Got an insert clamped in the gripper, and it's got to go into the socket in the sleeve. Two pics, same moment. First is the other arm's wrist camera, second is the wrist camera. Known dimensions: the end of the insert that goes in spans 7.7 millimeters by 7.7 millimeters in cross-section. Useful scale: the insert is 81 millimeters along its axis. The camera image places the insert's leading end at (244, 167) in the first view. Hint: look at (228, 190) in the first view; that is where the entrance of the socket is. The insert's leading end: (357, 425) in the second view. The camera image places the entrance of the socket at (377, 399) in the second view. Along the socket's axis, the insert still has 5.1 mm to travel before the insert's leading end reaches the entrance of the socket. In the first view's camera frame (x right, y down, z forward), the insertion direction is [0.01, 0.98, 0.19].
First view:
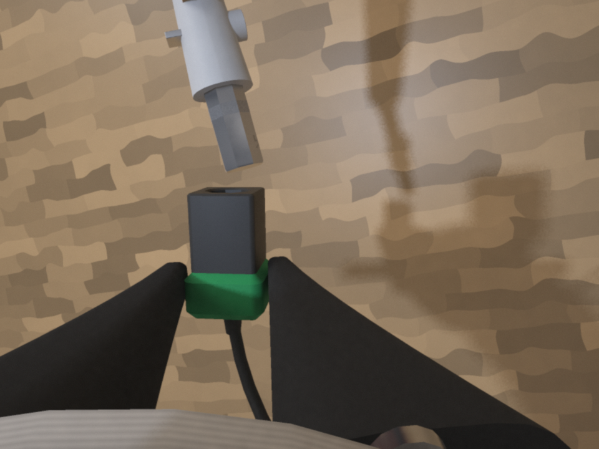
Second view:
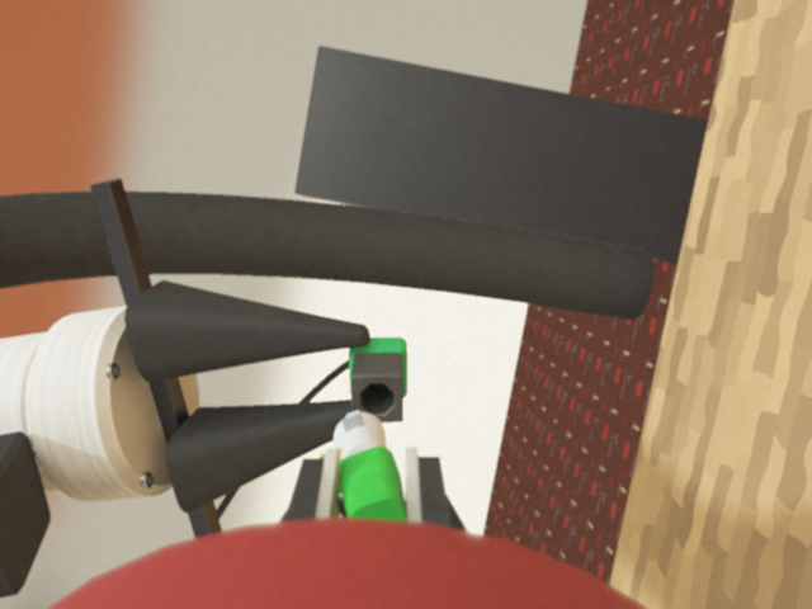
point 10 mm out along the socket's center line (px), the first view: (226, 143)
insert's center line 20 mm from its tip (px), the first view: (217, 69)
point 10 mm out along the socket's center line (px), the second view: (376, 416)
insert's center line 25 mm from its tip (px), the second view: (362, 446)
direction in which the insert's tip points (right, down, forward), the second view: [-0.09, -0.03, 1.00]
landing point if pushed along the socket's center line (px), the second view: (358, 417)
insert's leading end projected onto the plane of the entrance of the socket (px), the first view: (245, 193)

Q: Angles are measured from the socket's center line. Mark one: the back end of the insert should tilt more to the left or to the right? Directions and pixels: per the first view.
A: right

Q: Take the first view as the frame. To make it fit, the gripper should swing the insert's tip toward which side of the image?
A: Left

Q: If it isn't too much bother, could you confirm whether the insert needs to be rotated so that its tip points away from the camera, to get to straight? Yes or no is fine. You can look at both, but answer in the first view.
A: Yes

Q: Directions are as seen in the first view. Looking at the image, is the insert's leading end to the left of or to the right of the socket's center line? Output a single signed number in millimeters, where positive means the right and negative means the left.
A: 3.5

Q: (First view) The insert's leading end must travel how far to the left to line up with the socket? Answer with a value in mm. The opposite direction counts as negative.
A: 3.5

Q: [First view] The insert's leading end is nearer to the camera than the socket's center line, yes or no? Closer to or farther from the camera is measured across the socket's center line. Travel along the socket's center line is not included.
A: yes

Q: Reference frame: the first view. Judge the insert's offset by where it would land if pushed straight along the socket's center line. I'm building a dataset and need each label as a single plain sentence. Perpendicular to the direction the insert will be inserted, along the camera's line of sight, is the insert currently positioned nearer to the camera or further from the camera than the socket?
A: It is positioned nearer to the camera.
